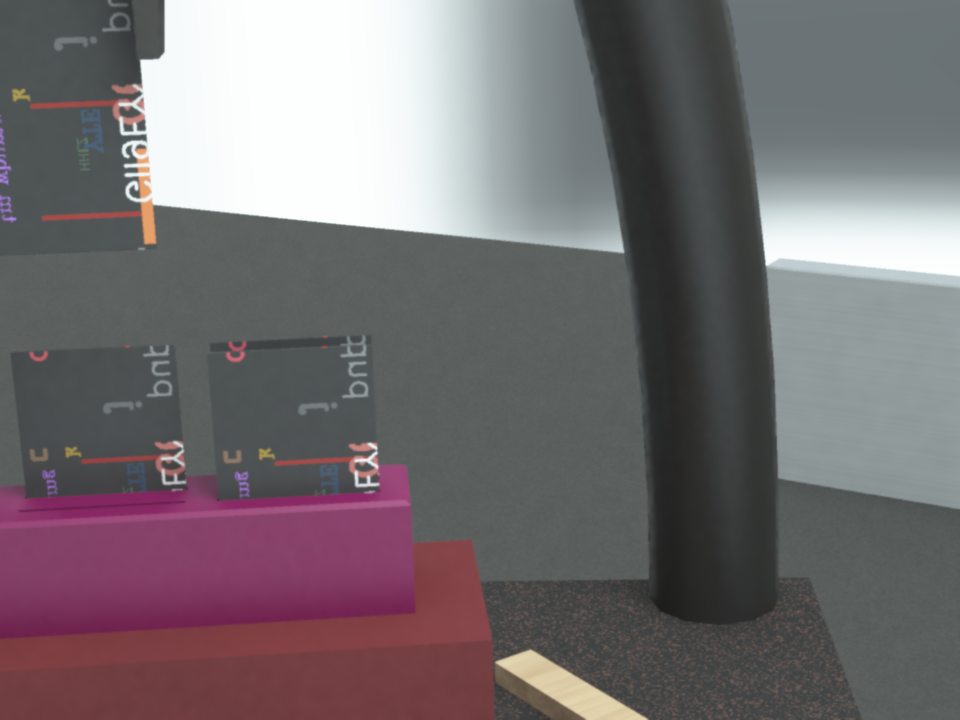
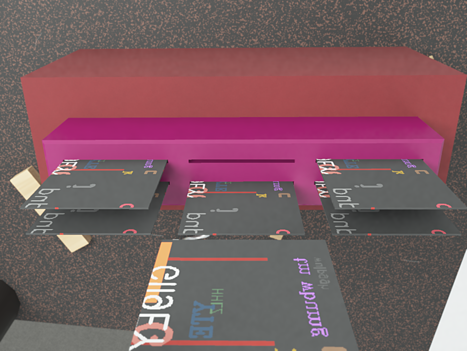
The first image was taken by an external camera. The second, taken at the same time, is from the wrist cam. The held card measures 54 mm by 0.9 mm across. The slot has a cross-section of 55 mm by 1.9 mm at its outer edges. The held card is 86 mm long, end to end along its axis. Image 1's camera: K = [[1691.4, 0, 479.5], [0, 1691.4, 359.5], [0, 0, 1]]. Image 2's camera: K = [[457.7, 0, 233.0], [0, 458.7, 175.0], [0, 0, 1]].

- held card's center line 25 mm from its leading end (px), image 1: (62, 174)
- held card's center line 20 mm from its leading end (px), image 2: (243, 277)
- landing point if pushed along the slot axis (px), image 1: (96, 515)
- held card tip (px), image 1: (69, 252)
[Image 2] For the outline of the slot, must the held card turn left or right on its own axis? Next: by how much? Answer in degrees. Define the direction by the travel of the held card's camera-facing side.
0.0°
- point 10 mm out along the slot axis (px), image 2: (241, 168)
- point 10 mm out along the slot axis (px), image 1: (99, 478)
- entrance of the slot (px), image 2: (241, 161)
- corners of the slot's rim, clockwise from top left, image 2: (189, 159), (294, 159), (293, 162), (189, 162)
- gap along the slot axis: 89.0 mm
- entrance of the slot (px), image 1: (102, 506)
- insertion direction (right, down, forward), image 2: [0.02, -0.41, 0.91]
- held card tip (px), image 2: (243, 240)
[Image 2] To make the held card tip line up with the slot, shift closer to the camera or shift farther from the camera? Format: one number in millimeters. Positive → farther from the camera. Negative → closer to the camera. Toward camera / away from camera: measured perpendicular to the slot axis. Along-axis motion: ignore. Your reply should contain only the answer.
+8.0
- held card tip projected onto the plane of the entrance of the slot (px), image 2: (243, 146)
